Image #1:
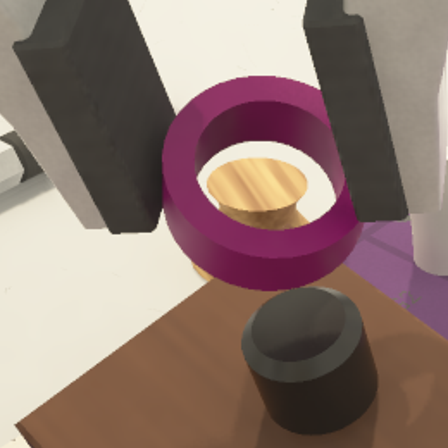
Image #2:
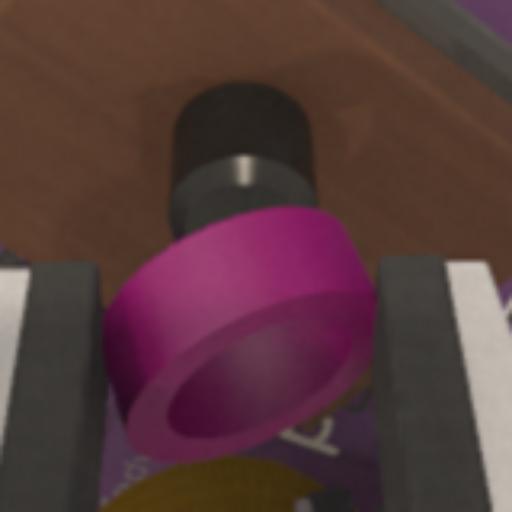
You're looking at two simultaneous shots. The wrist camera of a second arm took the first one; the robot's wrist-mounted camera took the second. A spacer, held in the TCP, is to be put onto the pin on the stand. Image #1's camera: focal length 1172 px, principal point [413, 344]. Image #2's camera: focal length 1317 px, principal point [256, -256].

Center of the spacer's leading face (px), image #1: [265, 201]
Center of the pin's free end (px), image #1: [298, 323]
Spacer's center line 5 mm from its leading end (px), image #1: [268, 182]
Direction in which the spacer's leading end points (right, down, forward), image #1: [-0.19, 0.40, 0.90]
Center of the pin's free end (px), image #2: [243, 228]
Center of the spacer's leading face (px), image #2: [226, 292]
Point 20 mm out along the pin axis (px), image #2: [246, 379]
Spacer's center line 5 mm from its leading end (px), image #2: [244, 337]
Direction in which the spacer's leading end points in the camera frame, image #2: [-0.37, -0.58, 0.72]
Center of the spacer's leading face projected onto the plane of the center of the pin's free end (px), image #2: [226, 175]
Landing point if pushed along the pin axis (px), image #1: [293, 281]
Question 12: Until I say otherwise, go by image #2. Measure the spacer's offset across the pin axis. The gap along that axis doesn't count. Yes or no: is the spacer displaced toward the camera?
Yes
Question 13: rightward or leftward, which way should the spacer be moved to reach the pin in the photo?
rightward
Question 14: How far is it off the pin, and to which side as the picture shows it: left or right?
1.9 mm to the left
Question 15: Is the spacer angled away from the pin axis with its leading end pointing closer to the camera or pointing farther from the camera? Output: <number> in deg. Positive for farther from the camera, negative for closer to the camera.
-13.9
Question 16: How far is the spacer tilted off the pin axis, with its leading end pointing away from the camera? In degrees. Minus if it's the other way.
-13.9
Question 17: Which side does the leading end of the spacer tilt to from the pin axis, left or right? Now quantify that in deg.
Left, 20.8 degrees
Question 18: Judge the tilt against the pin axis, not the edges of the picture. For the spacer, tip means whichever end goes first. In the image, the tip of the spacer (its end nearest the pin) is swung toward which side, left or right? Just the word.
left
